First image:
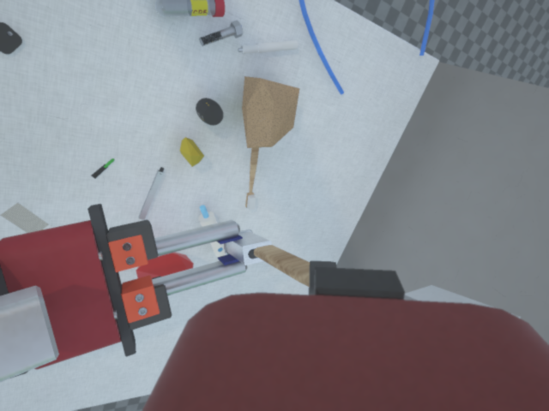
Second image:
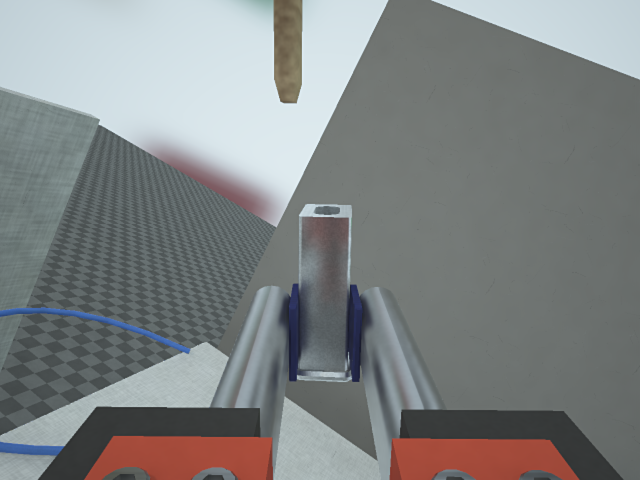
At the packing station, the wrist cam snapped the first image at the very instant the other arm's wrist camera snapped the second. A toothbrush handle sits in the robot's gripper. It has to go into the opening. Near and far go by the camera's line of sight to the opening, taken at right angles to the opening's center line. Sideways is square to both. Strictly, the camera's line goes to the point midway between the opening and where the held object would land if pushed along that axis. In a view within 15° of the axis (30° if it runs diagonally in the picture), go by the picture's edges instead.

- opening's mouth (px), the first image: (258, 252)
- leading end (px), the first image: (261, 249)
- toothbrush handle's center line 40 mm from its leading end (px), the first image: (296, 267)
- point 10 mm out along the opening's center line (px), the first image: (264, 256)
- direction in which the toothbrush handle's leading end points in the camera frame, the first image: [-0.40, -0.08, 0.91]
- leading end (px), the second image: (288, 102)
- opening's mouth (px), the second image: (327, 210)
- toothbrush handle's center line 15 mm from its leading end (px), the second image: (288, 24)
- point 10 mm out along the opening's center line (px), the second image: (327, 166)
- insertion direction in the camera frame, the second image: [-0.01, 0.97, 0.23]
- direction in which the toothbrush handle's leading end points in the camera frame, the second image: [-0.01, 0.97, 0.23]
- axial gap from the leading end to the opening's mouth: 24 mm
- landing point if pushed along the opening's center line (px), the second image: (289, 213)
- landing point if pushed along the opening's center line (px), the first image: (246, 241)
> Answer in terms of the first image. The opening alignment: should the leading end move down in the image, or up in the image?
down
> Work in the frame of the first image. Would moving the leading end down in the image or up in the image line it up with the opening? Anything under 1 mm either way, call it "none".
down
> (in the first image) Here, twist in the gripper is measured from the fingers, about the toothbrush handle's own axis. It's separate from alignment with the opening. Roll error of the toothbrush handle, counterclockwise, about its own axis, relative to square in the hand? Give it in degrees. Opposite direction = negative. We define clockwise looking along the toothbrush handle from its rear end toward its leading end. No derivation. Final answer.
+1
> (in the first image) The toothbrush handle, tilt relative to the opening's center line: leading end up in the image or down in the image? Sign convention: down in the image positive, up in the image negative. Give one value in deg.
0
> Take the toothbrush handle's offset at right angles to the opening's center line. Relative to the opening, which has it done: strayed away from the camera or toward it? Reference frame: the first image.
toward
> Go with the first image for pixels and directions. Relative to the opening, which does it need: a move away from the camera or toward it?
away
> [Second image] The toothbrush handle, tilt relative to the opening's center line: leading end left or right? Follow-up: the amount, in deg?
0°
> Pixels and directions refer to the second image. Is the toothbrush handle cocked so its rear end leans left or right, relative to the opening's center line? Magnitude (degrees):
0°
